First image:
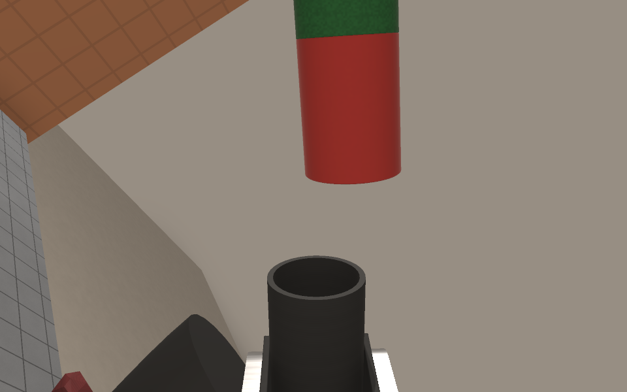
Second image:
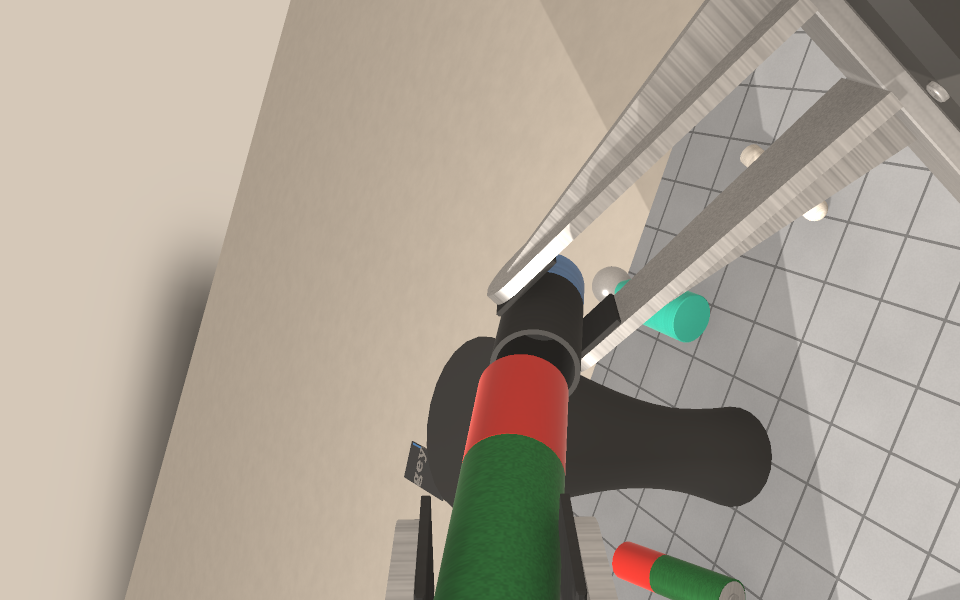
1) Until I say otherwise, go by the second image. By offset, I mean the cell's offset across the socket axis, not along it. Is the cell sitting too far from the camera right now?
No

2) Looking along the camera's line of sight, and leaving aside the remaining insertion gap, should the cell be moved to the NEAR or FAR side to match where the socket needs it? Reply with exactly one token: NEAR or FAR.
FAR

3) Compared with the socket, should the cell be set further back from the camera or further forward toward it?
Further back

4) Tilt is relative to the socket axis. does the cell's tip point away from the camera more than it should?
no

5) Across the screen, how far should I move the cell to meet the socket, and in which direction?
2 mm to the right

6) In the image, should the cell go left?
No
